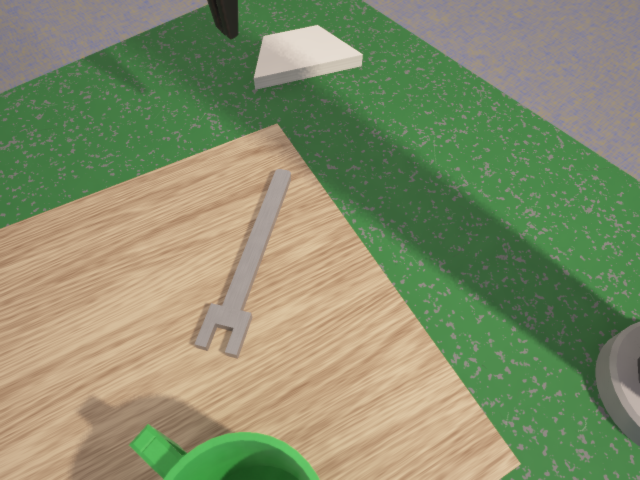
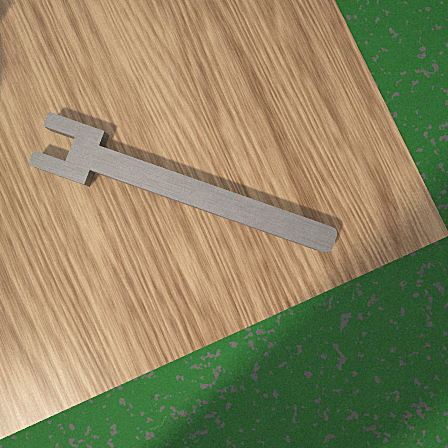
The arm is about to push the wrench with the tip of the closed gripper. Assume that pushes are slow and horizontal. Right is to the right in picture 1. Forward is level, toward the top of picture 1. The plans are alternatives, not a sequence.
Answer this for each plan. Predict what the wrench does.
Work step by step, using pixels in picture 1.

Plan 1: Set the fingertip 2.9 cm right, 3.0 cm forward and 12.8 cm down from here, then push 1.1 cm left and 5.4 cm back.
Center of mass: [251, 259]
Path: [283, 140] to [268, 186]
Looking along the push, its line passes 0.6 cm right of the center of mass.
The fingertip meets that side 45° from head-on, so it slides along it, and the force ends up near the center of mass.
Answer: It slides along with almost no turn.

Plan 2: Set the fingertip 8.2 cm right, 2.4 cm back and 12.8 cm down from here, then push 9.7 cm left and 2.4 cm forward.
Center of mass: [251, 259]
Path: [344, 186] to [233, 164]
Looking along the push, its line passes 8.8 cm right of the center of mass.
Pushing on the right turns it counterclockwise.
Answer: It slides, and turns counterclockwise by about 25° (seen from above).

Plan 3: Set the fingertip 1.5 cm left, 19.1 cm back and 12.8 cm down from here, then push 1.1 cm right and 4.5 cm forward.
Center of mass: [251, 259]
Path: [204, 384] to [227, 321]
Looking along the push, its line passes 0.1 cm left of the center of mass.
That leaves almost no lever to turn it.
Answer: It slides along with almost no turn.
